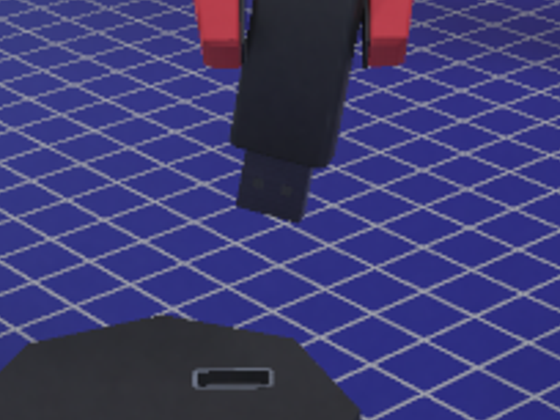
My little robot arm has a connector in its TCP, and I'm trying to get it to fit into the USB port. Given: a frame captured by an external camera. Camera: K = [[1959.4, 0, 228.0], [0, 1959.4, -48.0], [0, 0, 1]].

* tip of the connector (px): (270, 211)
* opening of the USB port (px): (233, 378)
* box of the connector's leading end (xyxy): [234, 197, 305, 224]
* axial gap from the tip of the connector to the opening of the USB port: 26.6 mm
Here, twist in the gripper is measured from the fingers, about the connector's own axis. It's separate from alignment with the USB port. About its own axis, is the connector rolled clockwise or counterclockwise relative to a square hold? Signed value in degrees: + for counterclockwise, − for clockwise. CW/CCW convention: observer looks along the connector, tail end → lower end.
-15
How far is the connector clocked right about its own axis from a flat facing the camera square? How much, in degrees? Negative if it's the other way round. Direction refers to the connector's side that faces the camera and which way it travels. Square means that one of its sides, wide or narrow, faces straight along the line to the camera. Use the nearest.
-11
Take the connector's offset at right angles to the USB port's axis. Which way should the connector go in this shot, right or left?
It should go left.
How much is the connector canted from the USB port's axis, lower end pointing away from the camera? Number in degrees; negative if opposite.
0
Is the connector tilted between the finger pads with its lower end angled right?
no
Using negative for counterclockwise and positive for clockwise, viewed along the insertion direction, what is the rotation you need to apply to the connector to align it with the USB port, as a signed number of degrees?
-17°
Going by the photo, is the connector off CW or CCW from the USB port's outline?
It's off 17° CW.
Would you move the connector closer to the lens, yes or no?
Yes
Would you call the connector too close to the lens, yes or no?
No
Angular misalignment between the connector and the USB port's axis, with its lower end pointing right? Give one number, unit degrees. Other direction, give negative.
-10
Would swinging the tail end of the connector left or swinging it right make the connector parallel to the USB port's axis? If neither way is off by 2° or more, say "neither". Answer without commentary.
left
